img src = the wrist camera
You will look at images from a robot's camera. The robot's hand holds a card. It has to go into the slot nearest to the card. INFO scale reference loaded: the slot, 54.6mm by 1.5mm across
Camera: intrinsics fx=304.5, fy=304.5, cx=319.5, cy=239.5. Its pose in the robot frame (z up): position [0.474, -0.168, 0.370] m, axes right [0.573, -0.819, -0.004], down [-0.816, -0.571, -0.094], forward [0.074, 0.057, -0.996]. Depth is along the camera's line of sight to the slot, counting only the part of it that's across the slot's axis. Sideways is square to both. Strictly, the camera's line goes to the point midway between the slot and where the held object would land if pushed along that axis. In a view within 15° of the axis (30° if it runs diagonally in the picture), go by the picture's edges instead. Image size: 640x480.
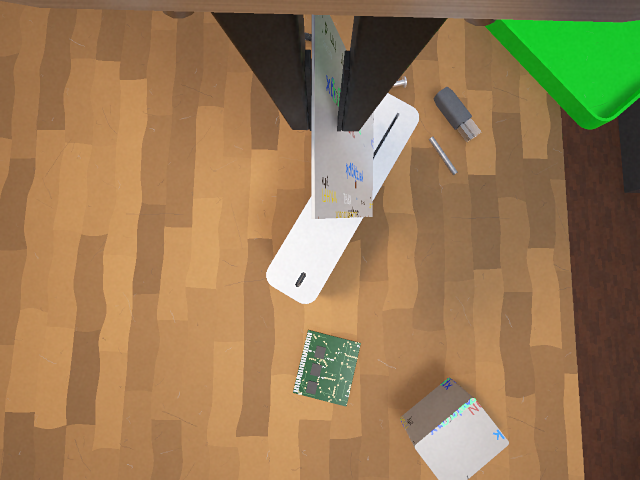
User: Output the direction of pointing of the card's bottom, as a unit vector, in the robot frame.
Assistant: [0.32, -0.17, -0.93]

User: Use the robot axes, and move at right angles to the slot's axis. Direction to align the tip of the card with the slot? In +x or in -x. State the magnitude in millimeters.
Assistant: +x, 10.2 mm

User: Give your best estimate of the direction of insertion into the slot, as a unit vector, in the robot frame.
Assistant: [0.00, 0.00, -1.00]

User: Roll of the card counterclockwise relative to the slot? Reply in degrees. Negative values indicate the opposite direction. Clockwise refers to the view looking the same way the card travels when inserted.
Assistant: 28.6

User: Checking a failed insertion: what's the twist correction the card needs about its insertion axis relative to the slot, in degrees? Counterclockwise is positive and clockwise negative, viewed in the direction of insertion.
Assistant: -28.6°

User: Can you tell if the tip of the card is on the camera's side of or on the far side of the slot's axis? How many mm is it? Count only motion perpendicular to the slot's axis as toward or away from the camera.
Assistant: camera's side, 10.5 mm

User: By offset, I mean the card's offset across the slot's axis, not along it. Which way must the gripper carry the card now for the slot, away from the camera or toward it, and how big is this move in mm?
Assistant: Away from the camera, 10.5 mm.

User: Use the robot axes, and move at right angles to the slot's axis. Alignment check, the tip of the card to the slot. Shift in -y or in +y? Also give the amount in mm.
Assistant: +y, 2.7 mm

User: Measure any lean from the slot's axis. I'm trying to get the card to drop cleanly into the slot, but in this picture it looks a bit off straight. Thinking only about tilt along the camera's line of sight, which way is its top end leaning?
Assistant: Toward the camera

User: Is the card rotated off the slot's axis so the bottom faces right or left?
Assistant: right

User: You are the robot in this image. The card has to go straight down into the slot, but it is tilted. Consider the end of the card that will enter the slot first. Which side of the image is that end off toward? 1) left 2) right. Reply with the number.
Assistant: 2

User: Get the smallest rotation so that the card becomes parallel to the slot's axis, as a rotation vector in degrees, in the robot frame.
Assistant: [10, 19, 0]
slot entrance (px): (374, 153)
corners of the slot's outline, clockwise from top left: (396, 113), (399, 114), (351, 195), (349, 193)
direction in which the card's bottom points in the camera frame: [0.33, -0.08, 0.94]
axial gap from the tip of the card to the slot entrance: 13.1 mm
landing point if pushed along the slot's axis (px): (368, 171)
